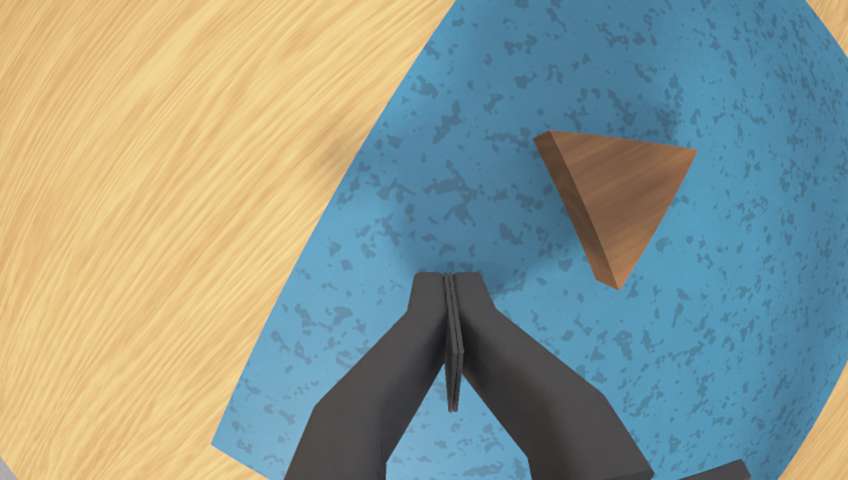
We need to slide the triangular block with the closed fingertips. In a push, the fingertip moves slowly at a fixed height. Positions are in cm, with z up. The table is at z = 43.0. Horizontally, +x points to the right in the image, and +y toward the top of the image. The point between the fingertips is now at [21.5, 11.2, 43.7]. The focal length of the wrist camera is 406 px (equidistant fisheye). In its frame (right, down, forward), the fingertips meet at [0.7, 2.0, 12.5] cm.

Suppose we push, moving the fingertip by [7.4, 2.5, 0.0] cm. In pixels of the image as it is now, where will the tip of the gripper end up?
[658, 224]

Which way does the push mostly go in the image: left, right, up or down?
right

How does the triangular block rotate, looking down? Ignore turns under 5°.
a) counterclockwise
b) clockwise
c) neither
a
